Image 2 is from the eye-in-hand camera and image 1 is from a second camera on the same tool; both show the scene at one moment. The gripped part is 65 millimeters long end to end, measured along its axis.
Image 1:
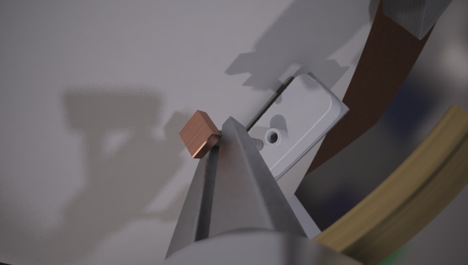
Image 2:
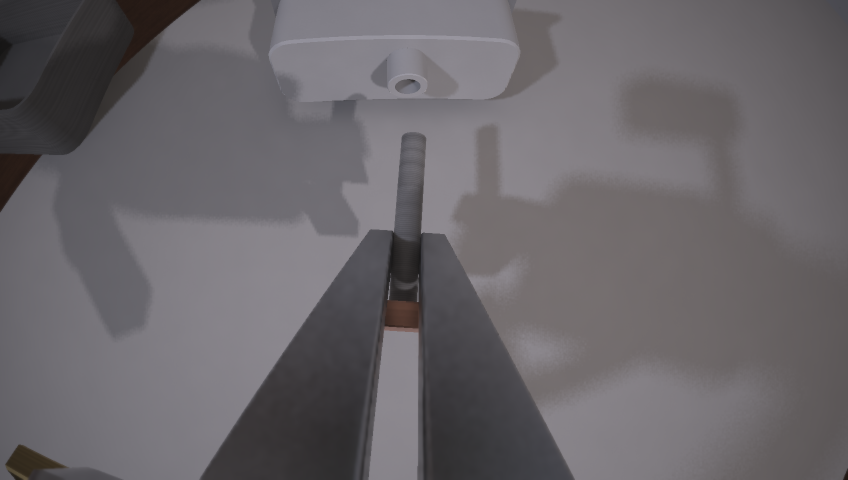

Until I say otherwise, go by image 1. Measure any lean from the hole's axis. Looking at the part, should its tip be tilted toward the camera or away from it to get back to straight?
toward
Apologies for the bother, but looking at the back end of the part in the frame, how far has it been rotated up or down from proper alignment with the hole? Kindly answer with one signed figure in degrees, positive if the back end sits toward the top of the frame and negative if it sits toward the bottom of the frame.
+3.4°
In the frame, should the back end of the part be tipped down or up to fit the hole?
down
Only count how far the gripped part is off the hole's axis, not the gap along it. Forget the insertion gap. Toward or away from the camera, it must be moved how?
Away from the camera
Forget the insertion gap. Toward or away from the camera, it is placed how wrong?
Too much toward the camera
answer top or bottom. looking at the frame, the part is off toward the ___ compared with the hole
bottom
